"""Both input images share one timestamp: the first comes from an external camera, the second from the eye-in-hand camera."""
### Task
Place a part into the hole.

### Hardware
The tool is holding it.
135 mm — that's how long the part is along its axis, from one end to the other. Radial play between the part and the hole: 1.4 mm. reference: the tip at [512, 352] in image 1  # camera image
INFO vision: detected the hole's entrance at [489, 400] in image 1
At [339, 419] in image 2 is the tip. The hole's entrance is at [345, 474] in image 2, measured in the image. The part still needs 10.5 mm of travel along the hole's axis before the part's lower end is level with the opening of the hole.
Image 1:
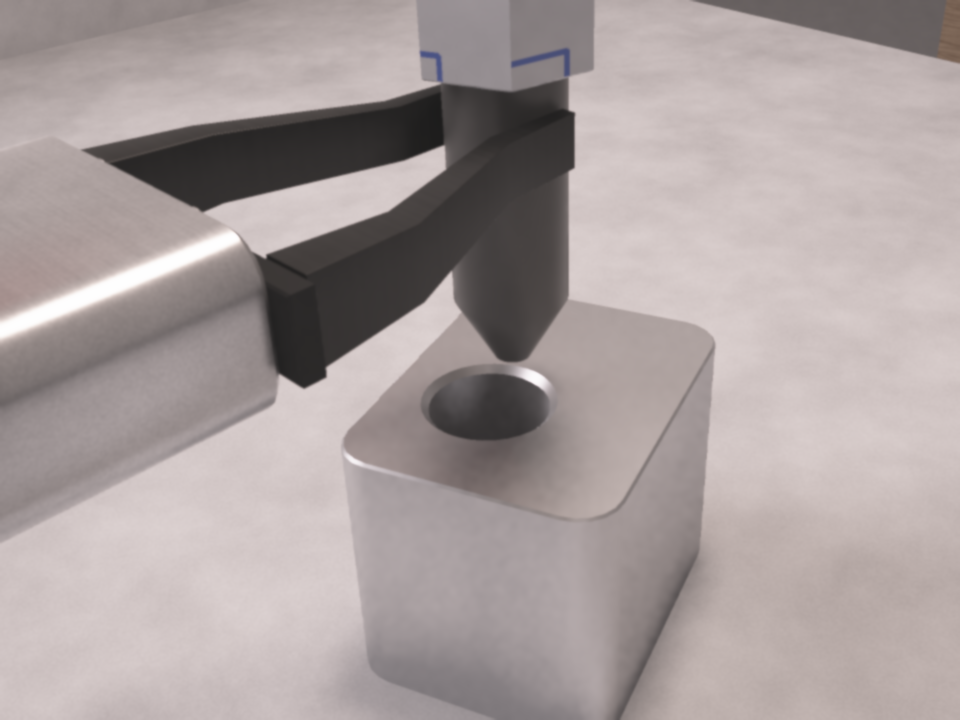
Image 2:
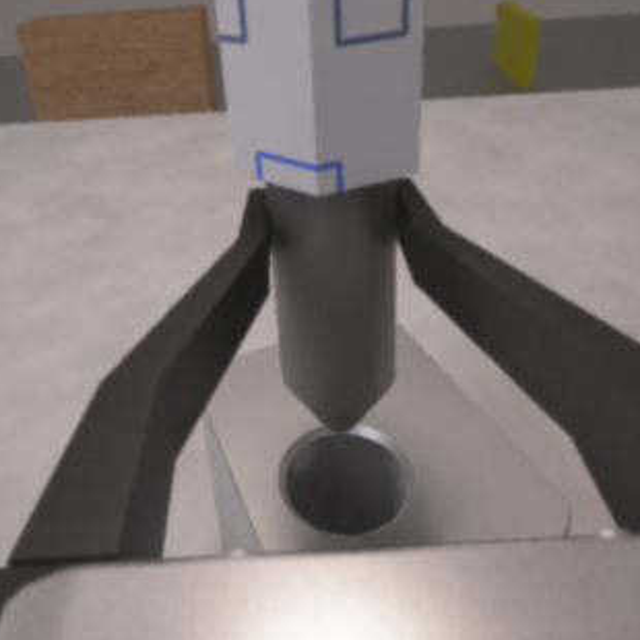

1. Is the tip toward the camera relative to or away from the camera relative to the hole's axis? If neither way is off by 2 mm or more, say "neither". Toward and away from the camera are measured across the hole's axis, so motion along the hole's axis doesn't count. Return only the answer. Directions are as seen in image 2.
Away
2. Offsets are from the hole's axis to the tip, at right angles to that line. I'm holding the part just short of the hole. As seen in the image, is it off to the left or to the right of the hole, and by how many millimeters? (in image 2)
To the left, 1 mm
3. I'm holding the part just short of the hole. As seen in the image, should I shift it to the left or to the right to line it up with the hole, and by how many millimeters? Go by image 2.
To the right, 1 mm
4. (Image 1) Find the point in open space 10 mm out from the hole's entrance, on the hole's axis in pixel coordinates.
[487, 368]
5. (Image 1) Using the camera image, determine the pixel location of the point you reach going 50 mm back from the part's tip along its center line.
[507, 180]
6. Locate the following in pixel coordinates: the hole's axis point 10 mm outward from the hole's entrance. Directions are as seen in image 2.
[344, 448]
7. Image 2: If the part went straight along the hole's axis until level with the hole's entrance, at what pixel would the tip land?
[340, 446]
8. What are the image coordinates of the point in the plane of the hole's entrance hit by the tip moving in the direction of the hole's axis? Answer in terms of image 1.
[513, 385]
